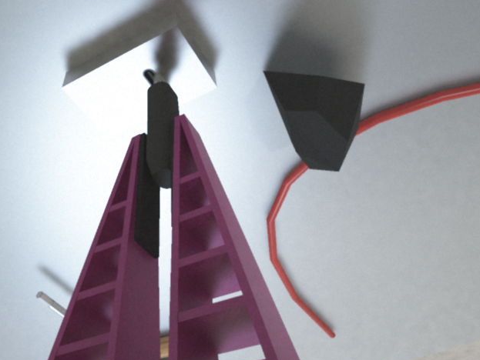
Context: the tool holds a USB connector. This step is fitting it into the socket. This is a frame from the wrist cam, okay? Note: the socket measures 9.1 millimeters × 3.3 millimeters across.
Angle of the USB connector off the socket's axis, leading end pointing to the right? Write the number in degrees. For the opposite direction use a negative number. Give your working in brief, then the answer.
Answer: Leading end at [162, 82]
30 mm back along its center line: [164, 142]
If it were straight, that would be at [161, 143]
The difference has a component of 3.1 px to the right
At about 3.5 px/mm, that's 3.1 / 3.5 = 0.9 mm
Its tail end leans asin(0.9 / 30) = 2° that way, so its leading end points to the left
Answer: -2

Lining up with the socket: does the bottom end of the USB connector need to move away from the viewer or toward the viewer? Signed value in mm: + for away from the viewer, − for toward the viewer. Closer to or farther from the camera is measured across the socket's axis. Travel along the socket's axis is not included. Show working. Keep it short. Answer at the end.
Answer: Leading end at [162, 82], socket at [153, 80]
Gap along the axis ≈ 0.2 mm
Pushed straight in, it lands at [162, 81]
Its miss has a component of 1.3 px away from the viewer
Scale that way ≈ 2.47 px/mm
Offset = 1.3 / 2.47 = 0.5 mm
Answer: -0.5

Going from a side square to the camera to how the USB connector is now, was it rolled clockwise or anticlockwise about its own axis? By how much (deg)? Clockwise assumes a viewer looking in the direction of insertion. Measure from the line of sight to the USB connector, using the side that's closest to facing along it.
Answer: anticlockwise, 29 degrees
